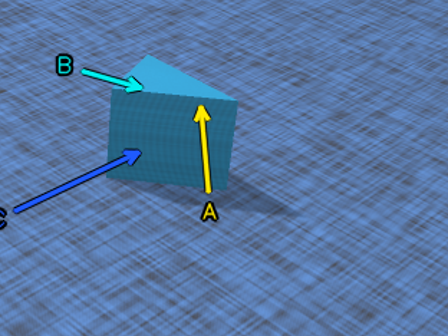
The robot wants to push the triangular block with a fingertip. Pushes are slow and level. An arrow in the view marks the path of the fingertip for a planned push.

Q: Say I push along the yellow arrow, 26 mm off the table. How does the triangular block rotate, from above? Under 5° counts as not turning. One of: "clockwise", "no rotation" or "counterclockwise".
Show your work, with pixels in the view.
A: The push goes from (208, 191) to (201, 107).
In the view, it goes mostly up.
The center of mass is at (161, 125). Projected to the push's height, it's at (162, 109).
The push's line passes right of the center of mass.
Pushing up, right of the center of mass, turns it counterclockwise.
Answer: counterclockwise
